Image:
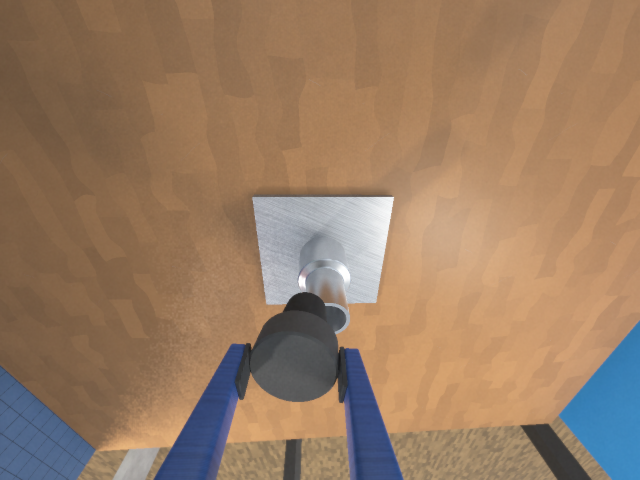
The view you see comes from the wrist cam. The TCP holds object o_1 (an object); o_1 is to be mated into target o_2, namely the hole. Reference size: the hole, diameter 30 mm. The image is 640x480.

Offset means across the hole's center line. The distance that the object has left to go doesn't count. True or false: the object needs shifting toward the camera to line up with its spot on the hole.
False

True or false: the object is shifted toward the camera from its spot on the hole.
True

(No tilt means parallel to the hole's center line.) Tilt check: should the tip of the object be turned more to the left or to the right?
left

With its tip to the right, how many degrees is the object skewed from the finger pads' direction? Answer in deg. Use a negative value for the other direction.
5

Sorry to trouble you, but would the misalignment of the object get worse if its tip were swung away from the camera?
Yes

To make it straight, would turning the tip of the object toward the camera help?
Yes

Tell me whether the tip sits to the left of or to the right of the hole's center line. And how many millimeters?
left, 14.8 mm
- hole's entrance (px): (327, 320)
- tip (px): (306, 309)
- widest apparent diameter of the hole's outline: 38 px
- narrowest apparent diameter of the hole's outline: 27 px
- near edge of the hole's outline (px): (327, 305)
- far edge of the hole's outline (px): (327, 333)
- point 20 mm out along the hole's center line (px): (329, 341)
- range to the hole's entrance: 19.0 cm
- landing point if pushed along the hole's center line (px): (306, 287)
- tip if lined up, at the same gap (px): (329, 343)
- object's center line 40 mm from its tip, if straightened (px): (304, 370)
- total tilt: 11°
